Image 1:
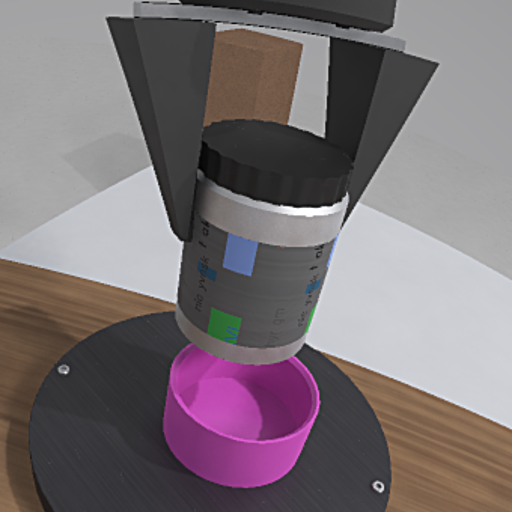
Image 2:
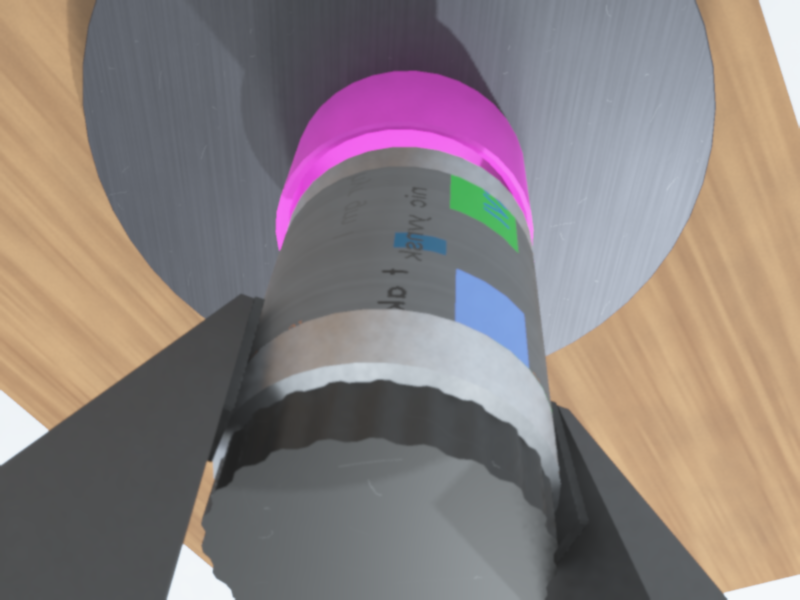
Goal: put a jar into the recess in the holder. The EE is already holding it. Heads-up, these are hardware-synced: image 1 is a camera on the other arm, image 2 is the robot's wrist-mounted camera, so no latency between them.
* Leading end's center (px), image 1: [240, 322]
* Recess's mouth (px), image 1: [246, 383]
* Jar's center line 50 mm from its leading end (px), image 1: [260, 229]
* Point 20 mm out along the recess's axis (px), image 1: [254, 352]
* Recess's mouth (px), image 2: [403, 240]
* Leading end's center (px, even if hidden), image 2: [408, 253]
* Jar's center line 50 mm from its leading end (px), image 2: [394, 394]
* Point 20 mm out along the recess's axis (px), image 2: [399, 281]
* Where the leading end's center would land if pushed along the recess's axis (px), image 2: [413, 198]
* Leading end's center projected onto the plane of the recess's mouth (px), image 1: [230, 364]
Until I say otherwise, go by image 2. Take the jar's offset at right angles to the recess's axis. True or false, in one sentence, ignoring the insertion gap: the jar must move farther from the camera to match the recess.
True, it must move farther from the camera.
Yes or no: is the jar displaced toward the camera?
Yes
